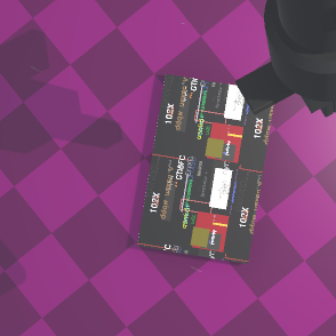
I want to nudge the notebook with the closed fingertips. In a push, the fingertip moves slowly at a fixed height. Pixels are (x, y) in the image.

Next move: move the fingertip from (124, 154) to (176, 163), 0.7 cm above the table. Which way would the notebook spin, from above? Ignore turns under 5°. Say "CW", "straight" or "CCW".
straight
